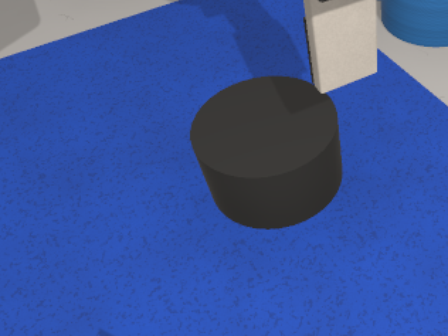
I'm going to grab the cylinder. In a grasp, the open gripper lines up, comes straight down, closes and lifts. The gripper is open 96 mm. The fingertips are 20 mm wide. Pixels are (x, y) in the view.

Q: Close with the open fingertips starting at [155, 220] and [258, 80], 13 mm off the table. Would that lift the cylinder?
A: No.
